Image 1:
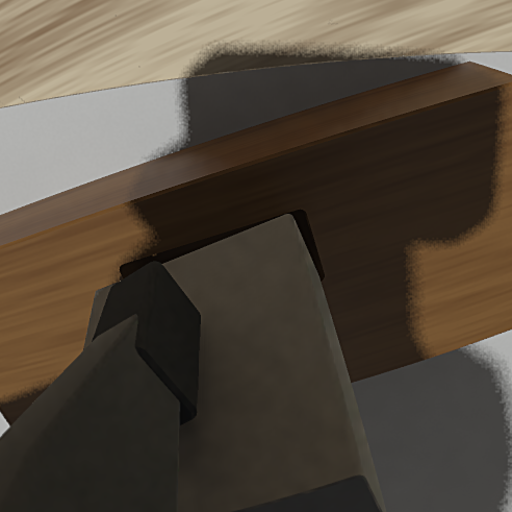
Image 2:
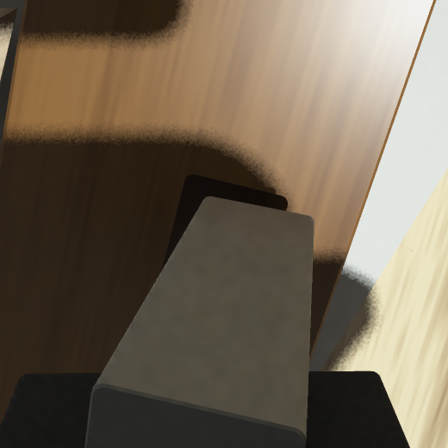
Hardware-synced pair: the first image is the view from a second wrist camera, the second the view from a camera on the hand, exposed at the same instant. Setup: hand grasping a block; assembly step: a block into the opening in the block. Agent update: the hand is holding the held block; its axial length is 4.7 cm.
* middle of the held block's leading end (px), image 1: [206, 286]
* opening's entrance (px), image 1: [222, 273]
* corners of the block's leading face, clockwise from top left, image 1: [93, 291], [291, 211], [320, 279], [135, 348]
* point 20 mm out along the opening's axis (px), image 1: [221, 333]
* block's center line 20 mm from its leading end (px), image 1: [210, 373]
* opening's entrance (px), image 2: [207, 295]
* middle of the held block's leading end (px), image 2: [236, 327]
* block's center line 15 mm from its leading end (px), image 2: [221, 383]
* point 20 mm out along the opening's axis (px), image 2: [207, 366]
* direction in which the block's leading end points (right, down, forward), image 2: [0.17, -0.29, 0.94]
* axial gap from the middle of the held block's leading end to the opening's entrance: 1.1 cm
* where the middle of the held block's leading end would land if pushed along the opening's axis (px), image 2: [233, 293]
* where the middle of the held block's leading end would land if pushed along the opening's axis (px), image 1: [208, 258]

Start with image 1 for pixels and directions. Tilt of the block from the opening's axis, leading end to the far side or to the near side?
near side

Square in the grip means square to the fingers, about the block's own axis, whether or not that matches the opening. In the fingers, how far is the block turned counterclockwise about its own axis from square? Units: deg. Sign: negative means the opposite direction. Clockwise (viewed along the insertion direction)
-9

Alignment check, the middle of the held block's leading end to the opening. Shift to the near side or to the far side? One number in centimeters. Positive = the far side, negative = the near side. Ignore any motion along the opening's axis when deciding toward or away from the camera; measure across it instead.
0.3

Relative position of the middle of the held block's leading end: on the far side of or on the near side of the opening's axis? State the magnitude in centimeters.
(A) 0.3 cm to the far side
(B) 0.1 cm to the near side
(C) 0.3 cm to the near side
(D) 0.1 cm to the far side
C

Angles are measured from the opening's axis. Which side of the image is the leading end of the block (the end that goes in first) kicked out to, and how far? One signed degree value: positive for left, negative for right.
3°

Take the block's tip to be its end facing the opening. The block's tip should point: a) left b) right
b

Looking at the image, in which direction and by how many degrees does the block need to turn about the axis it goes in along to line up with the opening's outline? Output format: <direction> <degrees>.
clockwise 5

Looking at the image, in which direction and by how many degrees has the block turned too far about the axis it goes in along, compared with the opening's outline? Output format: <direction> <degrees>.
counterclockwise 5
